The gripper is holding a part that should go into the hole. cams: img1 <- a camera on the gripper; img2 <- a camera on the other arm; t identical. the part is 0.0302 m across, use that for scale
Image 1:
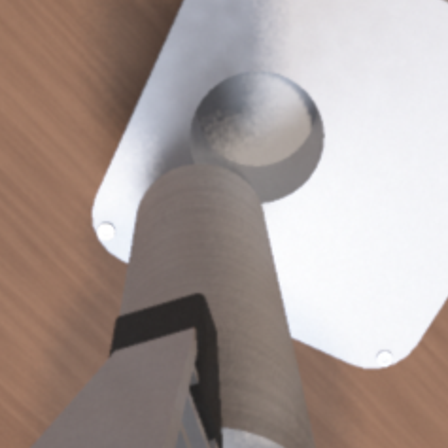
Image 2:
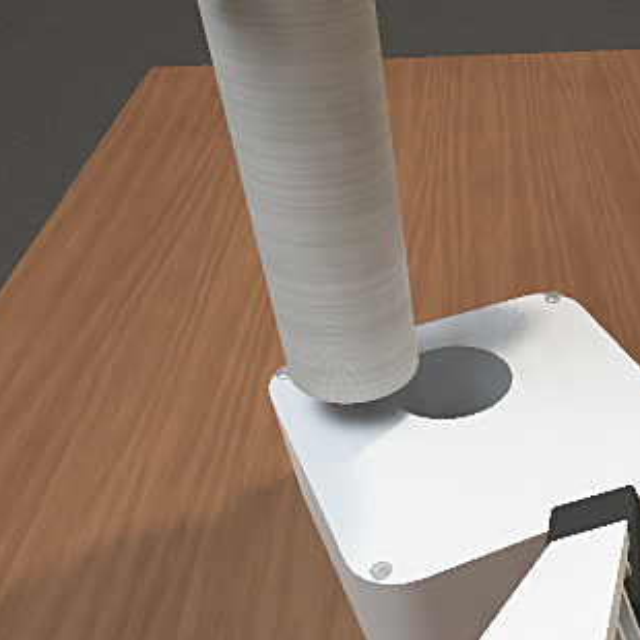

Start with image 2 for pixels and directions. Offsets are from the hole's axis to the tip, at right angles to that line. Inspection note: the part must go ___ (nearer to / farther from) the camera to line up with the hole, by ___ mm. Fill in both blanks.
Farther from, 1.1 mm

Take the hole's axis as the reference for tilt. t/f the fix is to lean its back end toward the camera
false

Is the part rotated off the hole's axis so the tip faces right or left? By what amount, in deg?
left, 3°

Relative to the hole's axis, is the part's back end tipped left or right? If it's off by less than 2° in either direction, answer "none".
right

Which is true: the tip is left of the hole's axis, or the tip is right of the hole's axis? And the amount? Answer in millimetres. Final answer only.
left, 22.0 mm

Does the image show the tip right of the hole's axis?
no
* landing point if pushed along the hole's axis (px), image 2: (362, 398)
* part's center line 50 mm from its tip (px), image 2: (318, 163)
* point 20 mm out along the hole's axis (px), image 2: (440, 313)
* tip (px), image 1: (200, 227)
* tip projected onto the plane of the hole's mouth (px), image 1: (202, 212)
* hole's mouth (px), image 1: (257, 139)
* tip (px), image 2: (354, 363)
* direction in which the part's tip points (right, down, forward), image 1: [-0.03, -0.42, 0.91]
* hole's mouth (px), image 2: (450, 381)
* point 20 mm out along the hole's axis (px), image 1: (257, 164)
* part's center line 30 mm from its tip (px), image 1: (201, 276)
